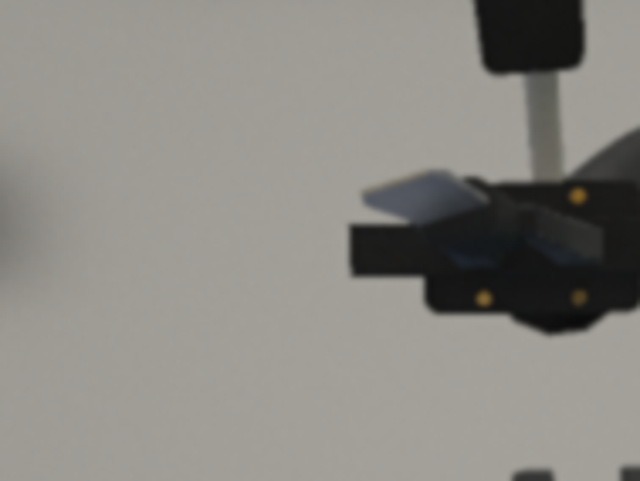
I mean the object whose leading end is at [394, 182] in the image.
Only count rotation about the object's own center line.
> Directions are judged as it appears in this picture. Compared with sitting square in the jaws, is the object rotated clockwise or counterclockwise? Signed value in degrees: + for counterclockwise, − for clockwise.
+15
